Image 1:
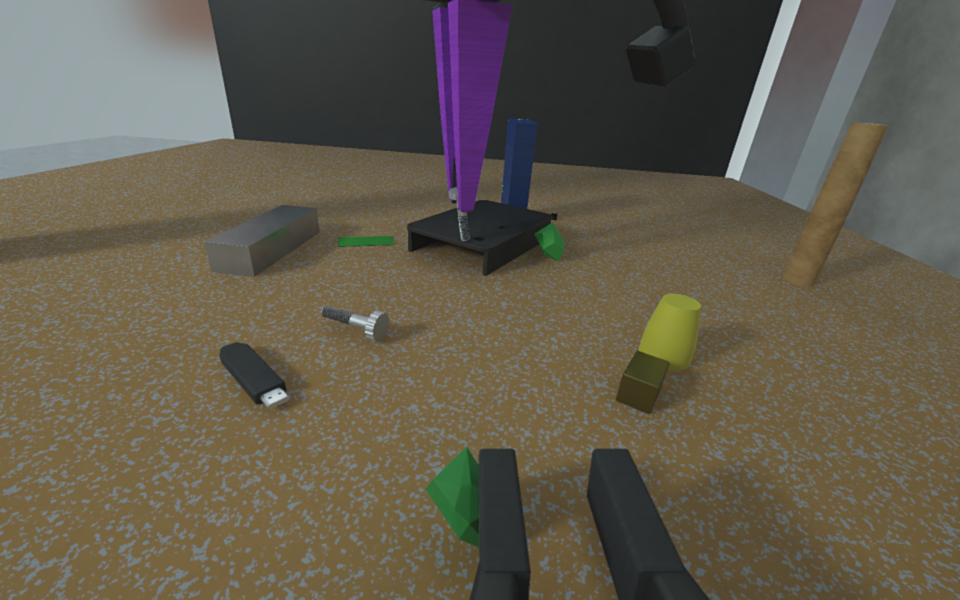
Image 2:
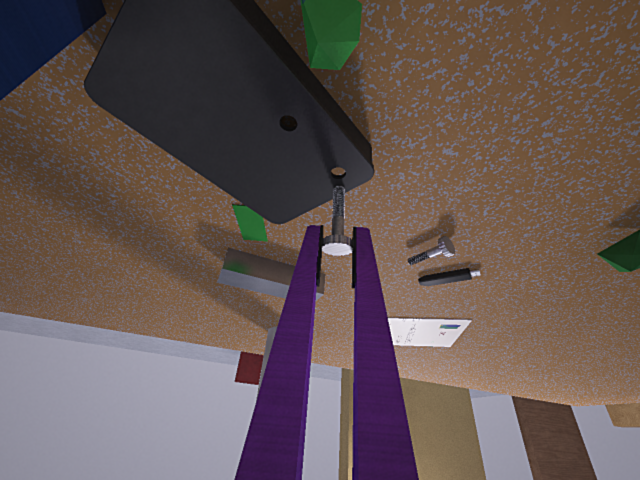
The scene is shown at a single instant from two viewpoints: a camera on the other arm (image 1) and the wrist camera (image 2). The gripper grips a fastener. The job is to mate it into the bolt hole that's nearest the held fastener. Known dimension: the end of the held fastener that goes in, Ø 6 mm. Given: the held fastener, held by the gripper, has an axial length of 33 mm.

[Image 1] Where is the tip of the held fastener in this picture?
[465, 239]
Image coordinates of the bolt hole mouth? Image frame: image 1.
[479, 238]
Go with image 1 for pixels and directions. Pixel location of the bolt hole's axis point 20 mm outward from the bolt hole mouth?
[481, 209]
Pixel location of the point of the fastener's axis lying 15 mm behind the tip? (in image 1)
[462, 217]
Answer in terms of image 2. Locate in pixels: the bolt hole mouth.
[338, 173]
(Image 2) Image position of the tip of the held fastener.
[339, 189]
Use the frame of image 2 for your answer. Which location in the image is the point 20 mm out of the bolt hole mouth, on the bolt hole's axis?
[336, 205]
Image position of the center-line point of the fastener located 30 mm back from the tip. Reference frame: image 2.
[337, 243]
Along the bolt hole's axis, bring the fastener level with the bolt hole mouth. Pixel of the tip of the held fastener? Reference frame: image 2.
[339, 188]
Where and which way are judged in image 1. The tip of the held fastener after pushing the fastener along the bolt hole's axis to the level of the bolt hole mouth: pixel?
[465, 240]
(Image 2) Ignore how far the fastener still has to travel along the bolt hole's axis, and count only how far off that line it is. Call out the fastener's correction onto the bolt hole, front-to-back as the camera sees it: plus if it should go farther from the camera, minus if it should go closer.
-9.9 mm
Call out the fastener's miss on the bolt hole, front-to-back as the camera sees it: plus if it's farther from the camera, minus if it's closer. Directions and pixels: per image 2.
+9.9 mm
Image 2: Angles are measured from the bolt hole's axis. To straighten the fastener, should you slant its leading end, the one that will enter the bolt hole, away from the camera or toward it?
away
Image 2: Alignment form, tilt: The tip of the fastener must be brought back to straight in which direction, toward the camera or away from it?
The tip must be brought back 9° away from the camera.
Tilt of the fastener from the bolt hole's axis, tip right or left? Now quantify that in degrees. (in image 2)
left, 1°
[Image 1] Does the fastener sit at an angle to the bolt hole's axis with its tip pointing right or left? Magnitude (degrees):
right, 9°
